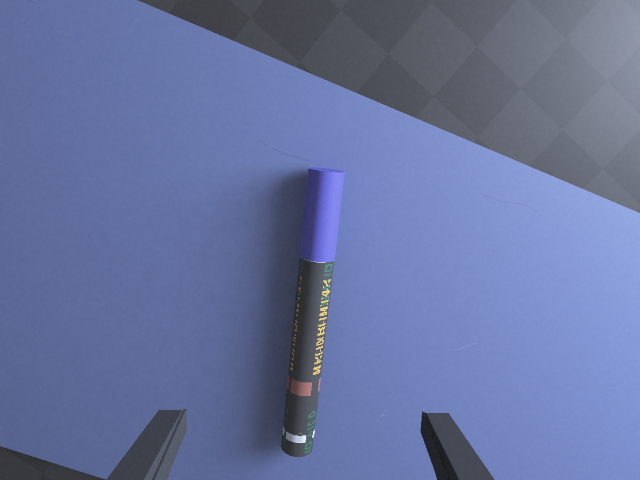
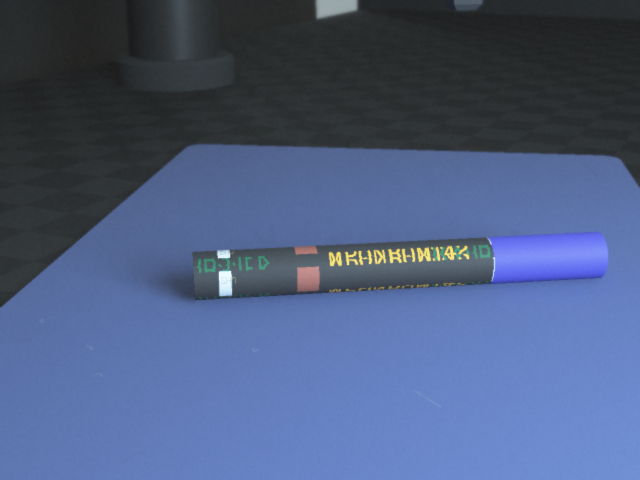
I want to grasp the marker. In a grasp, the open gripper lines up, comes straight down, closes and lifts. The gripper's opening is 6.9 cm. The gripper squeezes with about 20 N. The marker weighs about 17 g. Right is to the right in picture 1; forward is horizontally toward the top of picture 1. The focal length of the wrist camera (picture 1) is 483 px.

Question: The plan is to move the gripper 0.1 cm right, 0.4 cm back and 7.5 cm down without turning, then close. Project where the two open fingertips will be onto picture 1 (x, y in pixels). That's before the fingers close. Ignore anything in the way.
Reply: [231, 327] and [385, 329]

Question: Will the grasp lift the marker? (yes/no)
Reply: no

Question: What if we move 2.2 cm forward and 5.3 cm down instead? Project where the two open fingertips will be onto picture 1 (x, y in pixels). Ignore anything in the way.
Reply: [217, 288] and [393, 291]

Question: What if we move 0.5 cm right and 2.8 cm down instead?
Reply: [221, 372] and [418, 375]

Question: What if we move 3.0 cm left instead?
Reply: [84, 421] and [320, 424]

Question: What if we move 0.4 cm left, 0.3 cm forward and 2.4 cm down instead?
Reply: [192, 368] and [395, 371]

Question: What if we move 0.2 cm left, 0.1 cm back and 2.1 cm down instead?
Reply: [195, 384] and [400, 387]

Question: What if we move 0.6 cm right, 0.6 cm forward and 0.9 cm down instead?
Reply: [212, 384] and [435, 386]

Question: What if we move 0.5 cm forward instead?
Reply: [185, 403] and [421, 406]

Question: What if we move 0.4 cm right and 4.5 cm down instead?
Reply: [225, 350] and [404, 353]
